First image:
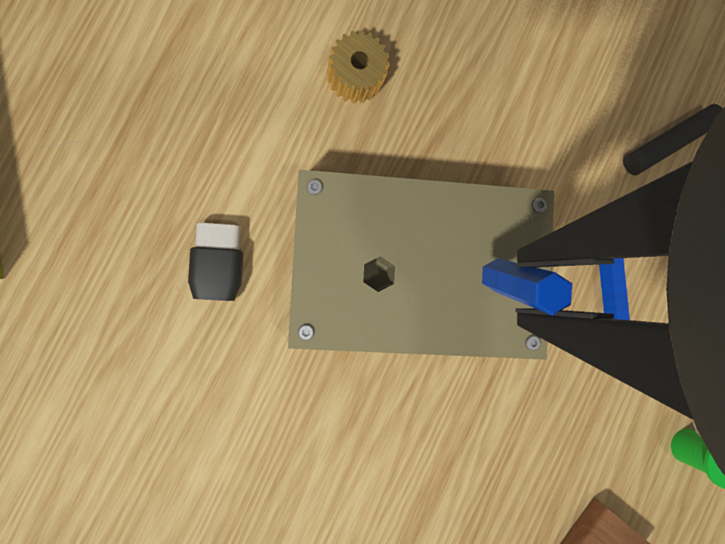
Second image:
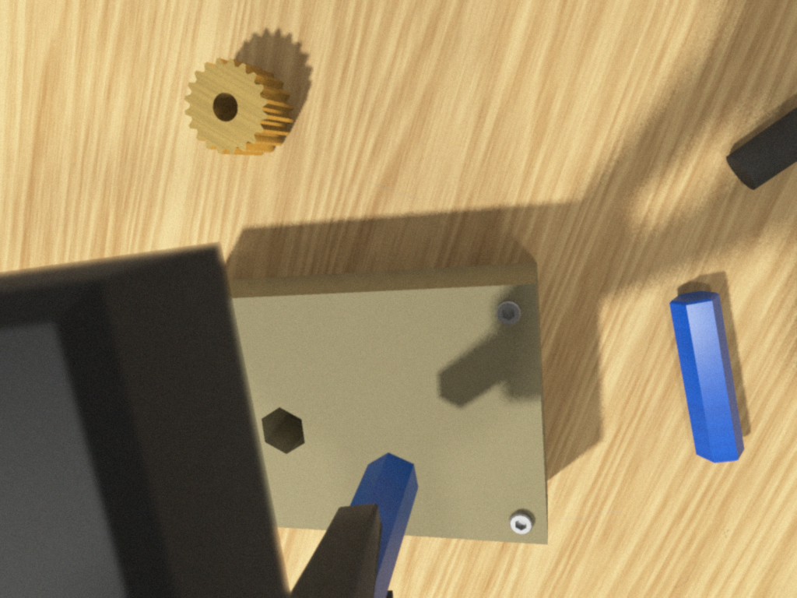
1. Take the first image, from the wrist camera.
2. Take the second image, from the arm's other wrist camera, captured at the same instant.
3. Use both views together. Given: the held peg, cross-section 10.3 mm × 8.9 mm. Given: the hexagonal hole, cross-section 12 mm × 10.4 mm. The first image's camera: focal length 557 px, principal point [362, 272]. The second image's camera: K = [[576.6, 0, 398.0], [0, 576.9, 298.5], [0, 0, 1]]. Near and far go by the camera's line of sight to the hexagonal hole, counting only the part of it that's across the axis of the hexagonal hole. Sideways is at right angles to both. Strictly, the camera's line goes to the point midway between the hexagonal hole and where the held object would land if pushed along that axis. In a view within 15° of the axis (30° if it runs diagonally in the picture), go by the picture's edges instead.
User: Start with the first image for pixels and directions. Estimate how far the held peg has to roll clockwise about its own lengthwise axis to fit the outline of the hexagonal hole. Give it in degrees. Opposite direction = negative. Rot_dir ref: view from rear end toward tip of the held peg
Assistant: 3

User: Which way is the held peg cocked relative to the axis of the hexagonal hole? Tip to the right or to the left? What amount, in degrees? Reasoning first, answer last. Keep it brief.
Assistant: Tip at [495, 275]
30 mm back along its center line: [539, 289]
If it were straight, that would be at [539, 272]
The difference has a component of 0.5 px to the left
At about 3.82 px/mm, that's 0.5 / 3.82 = 0.1 mm
Its rear end leans asin(0.1 / 30) = 0° that way
Answer: 0°

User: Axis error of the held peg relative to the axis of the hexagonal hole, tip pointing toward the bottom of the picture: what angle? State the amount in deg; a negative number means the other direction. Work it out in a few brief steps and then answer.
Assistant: Tip at [495, 275]
30 mm back along its center line: [539, 289]
If it were straight, that would be at [539, 272]
The difference has a component of 16.2 px toward the bottom of the picture
At about 4.02 px/mm, that's 16.2 / 4.02 = 4.0 mm
Its rear end leans asin(4.0 / 30) = 8° that way, so its tip points toward the top of the picture
Answer: -8

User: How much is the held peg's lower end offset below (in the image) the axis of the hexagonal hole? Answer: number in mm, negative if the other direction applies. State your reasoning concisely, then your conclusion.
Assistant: Tip at [495, 275], hexagonal hole at [379, 274]
Gap along the axis ≈ 20.1 mm
Pushed straight in, it lands at [474, 276]
Its miss has a component of 1.7 px toward the bottom of the picture
Scale that way ≈ 2.99 px/mm
Offset = 1.7 / 2.99 = 0.6 mm
Answer: 0.6
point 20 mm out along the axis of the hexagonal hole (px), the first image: [389, 272]
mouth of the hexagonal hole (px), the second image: [283, 430]
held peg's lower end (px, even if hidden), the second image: [393, 473]
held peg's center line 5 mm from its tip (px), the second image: [387, 491]
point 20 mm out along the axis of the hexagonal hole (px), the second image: [240, 473]
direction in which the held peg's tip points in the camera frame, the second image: [0.22, -0.35, 0.91]
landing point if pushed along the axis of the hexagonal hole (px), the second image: [416, 427]

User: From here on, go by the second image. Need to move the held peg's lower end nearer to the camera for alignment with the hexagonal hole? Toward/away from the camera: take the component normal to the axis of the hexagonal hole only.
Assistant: no

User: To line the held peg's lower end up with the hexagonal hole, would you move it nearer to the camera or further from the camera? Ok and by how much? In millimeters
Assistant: further, 22.0 mm

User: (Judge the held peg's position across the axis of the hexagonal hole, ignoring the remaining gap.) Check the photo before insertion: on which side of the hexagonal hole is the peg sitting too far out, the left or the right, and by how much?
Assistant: The right, 23.9 mm

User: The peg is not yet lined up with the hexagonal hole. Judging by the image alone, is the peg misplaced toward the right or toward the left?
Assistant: Toward the right
